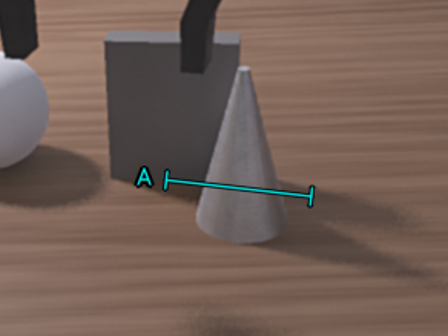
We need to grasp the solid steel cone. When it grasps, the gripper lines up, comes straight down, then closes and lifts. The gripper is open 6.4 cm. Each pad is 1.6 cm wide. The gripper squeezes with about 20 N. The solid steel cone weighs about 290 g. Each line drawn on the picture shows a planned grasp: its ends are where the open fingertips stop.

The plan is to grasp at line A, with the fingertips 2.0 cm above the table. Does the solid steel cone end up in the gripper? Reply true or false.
true
